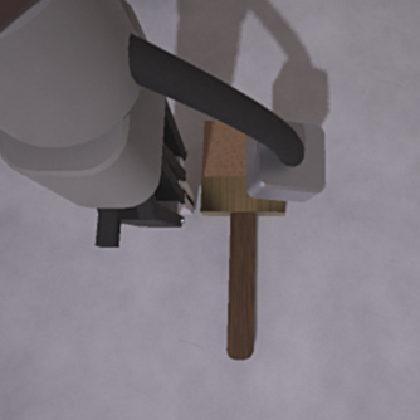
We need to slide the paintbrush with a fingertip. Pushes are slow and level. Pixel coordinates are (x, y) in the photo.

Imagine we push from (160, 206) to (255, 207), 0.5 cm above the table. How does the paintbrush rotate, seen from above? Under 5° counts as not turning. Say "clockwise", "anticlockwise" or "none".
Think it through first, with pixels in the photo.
In the photo, it goes mostly right.
The center of mass is at (243, 206).
The push's line passes through the center of mass.
Pushing right, through the center of mass, slides it with almost no turn.
Answer: none
